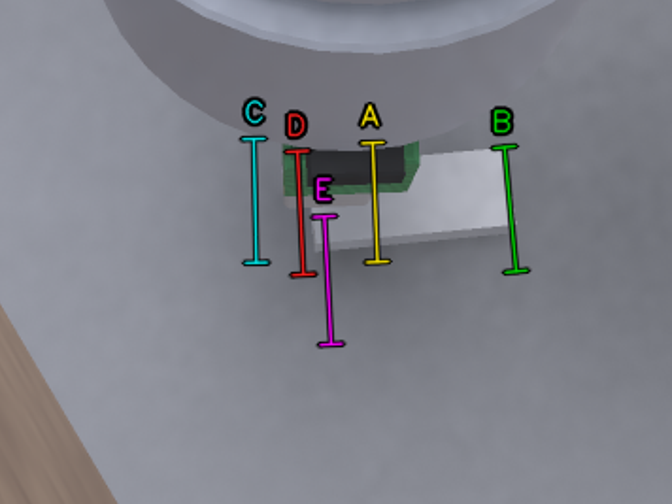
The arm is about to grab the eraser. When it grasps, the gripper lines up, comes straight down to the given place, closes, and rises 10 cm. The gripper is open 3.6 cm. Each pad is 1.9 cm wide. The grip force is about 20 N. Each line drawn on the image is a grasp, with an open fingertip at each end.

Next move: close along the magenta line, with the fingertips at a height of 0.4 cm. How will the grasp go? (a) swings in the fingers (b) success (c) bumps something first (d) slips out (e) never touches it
c
